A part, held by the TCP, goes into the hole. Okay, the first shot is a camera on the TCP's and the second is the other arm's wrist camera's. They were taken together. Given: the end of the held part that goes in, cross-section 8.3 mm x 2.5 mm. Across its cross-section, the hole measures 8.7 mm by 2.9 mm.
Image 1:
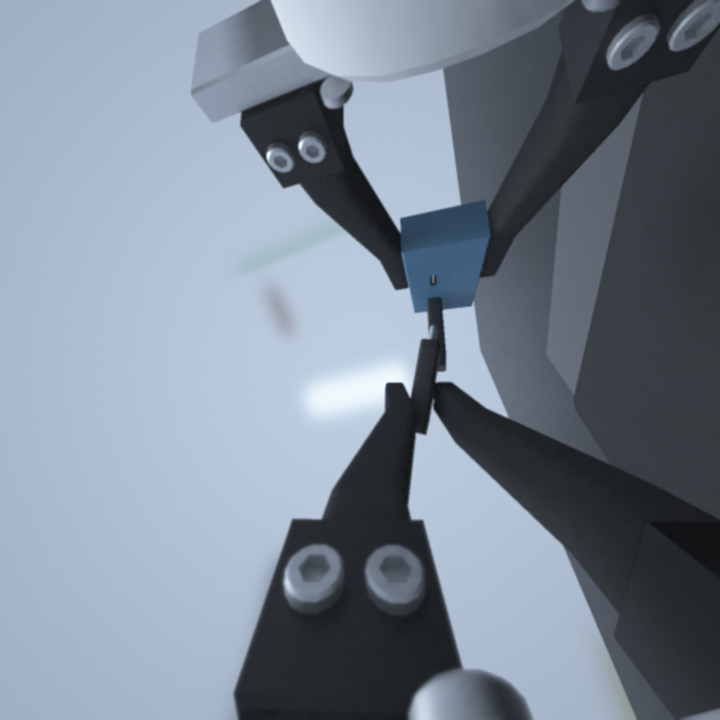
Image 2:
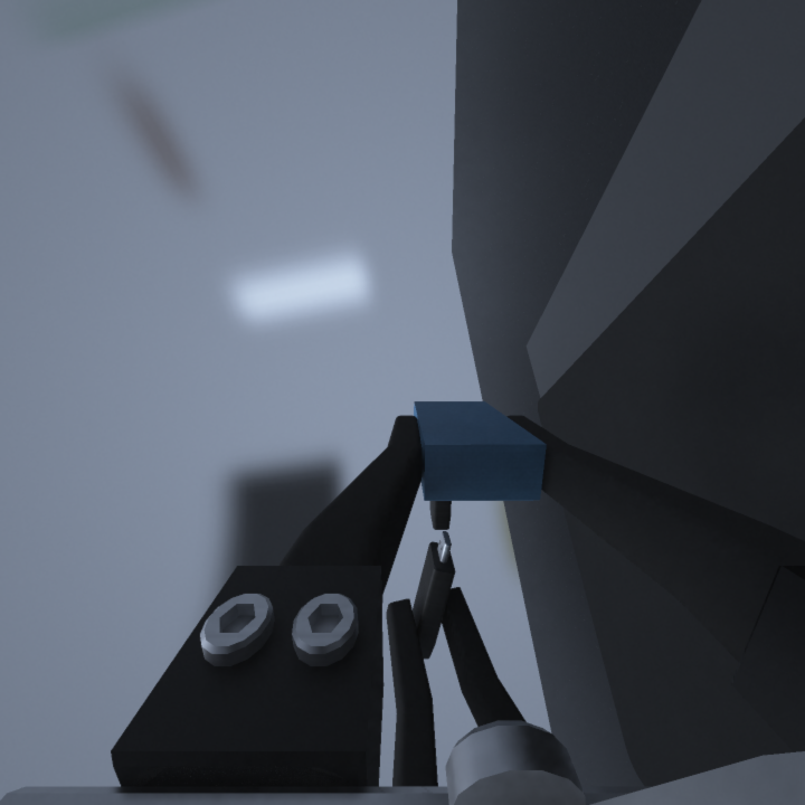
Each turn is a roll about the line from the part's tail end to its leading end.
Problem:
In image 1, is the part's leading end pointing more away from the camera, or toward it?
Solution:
Away
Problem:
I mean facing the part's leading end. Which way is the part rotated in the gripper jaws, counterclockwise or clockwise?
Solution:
Clockwise
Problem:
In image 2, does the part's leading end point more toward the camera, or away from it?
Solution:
Toward
